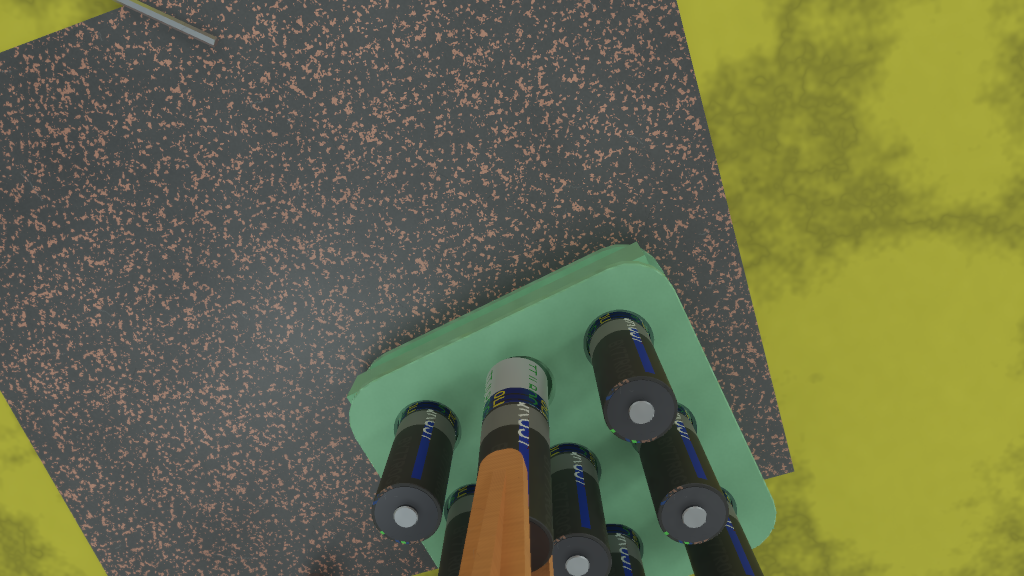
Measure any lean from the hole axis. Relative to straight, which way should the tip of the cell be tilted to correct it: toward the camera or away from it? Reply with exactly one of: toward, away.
away
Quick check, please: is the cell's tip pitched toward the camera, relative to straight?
Yes
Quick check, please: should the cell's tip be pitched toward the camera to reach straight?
No
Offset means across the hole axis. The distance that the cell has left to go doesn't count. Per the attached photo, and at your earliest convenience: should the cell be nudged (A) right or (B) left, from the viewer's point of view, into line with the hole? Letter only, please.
A
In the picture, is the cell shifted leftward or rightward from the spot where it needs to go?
It's shifted leftward.
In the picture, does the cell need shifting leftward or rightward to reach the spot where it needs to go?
It needs shifting rightward.
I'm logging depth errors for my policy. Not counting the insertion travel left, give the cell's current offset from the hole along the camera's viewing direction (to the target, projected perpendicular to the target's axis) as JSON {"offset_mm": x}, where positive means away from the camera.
{"offset_mm": -5.3}
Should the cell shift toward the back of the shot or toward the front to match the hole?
Toward the back
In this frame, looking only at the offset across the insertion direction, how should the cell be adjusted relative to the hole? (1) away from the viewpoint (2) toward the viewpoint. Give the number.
1
